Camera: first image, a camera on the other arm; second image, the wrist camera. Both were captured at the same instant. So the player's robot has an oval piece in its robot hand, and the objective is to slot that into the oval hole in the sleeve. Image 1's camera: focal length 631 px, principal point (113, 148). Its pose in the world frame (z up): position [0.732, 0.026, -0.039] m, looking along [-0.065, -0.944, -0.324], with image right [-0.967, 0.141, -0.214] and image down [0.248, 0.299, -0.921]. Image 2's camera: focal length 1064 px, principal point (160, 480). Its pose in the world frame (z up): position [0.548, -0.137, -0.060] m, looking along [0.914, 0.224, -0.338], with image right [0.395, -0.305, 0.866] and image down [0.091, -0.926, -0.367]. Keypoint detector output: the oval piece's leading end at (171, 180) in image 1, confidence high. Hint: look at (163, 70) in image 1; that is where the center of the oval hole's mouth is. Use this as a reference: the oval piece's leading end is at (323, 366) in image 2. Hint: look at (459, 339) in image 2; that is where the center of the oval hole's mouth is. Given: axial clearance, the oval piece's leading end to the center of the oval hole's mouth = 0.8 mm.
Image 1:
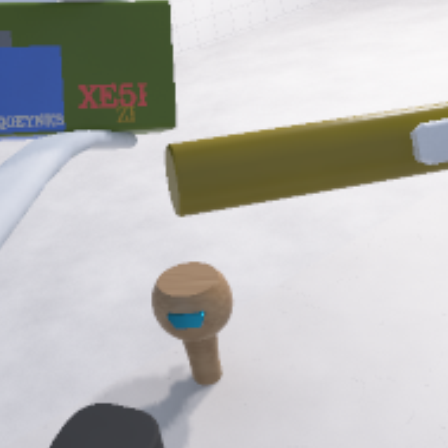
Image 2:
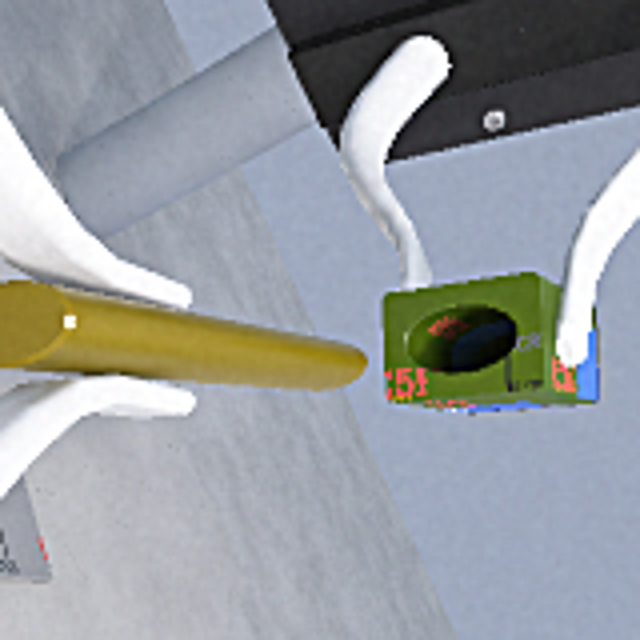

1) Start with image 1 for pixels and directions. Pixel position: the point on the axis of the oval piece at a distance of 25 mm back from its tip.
(286, 162)

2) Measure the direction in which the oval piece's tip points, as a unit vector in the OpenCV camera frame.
[-0.97, 0.15, -0.20]

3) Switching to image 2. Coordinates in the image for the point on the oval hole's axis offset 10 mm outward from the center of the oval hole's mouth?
(436, 332)

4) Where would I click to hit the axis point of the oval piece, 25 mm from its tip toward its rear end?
(262, 358)

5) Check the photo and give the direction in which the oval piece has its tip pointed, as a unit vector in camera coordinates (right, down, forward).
[0.48, -0.05, 0.88]

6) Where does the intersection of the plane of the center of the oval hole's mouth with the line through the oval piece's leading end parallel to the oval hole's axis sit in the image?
(326, 366)

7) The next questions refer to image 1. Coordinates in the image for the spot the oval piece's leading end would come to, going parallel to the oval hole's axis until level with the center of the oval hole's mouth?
(167, 181)

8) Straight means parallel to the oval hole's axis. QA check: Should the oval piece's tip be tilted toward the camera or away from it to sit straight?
The tip should be tilted 3° away from the camera.

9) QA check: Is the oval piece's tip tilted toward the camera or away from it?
The tip is tilted 3° toward the camera.

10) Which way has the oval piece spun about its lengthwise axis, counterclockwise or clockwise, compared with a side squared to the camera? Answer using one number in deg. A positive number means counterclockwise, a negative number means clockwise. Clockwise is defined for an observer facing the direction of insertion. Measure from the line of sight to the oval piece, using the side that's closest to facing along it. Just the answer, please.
3

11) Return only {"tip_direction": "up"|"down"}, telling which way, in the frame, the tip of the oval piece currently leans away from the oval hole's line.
{"tip_direction": "down"}

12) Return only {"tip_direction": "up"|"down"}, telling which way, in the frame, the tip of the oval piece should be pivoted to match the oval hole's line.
{"tip_direction": "up"}

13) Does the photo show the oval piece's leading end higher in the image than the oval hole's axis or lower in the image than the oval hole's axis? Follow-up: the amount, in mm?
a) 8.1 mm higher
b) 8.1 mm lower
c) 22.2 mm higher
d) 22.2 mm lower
d

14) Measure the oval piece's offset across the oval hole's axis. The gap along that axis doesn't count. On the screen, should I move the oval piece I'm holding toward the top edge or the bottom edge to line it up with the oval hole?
top

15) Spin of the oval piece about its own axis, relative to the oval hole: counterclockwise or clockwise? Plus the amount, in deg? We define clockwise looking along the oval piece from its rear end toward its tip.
0 degrees

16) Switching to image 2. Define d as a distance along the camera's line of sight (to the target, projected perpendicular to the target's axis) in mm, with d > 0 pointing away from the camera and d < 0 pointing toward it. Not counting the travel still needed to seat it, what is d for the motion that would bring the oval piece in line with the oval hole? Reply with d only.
-20.3
